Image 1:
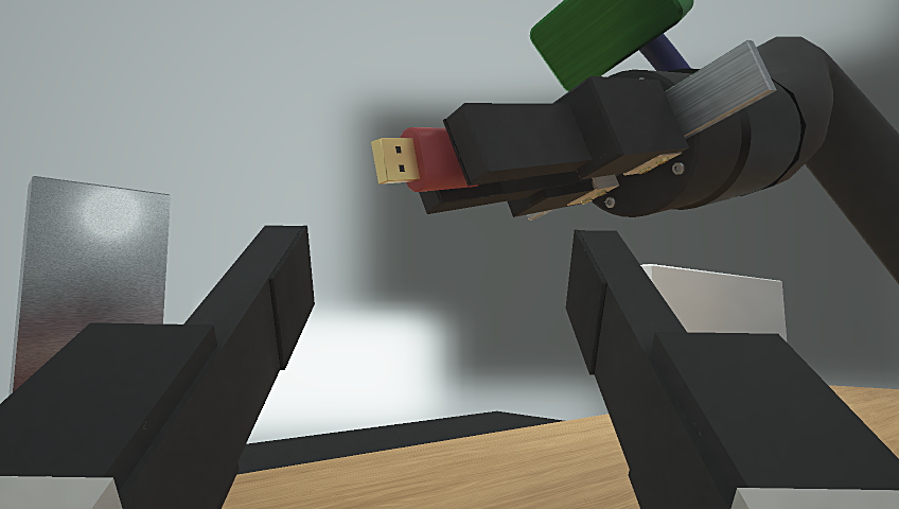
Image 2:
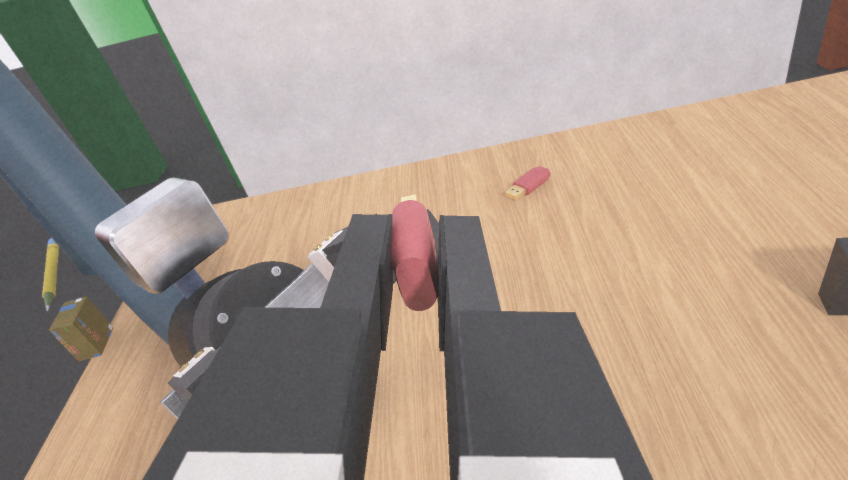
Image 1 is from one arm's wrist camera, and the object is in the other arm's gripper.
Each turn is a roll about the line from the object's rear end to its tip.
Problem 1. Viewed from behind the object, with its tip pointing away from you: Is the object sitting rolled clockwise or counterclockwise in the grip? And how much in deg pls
Counterclockwise, 14°

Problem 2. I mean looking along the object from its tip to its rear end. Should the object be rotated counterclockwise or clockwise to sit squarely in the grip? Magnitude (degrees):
Counterclockwise, 14°

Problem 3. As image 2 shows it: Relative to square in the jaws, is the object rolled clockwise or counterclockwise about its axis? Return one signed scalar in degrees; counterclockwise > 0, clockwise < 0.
14

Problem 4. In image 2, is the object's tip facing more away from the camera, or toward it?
Away

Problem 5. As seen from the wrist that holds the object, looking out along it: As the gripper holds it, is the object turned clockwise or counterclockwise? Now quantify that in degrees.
Counterclockwise, 14°
